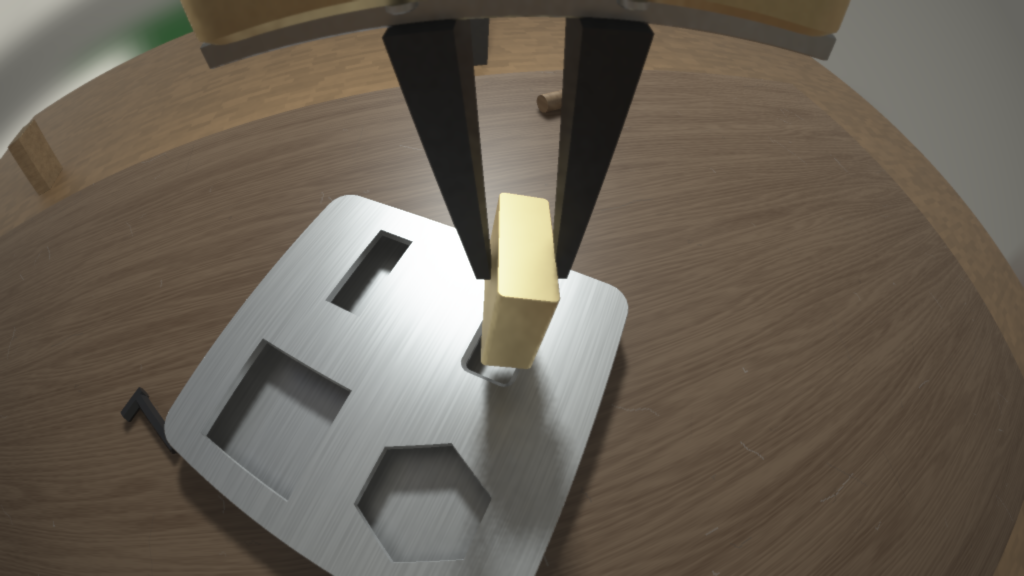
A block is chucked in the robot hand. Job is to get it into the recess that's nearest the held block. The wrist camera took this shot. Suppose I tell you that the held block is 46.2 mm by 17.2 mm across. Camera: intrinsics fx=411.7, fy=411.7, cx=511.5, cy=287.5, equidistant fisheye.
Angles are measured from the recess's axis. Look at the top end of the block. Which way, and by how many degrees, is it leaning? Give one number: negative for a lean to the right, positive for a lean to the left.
-6°

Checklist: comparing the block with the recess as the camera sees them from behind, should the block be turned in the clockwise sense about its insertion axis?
Yes

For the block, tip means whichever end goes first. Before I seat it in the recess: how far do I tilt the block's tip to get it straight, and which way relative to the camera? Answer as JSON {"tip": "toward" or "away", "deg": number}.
{"tip": "away", "deg": 7}

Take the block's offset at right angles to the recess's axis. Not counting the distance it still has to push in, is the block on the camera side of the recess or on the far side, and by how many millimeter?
On the camera side, 5 mm.

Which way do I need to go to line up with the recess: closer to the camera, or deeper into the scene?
Deeper into the scene.

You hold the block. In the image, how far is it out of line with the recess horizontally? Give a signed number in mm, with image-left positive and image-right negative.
+2 mm

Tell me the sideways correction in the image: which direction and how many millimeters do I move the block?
Right, 2 mm

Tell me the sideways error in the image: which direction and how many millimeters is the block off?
Left, 2 mm
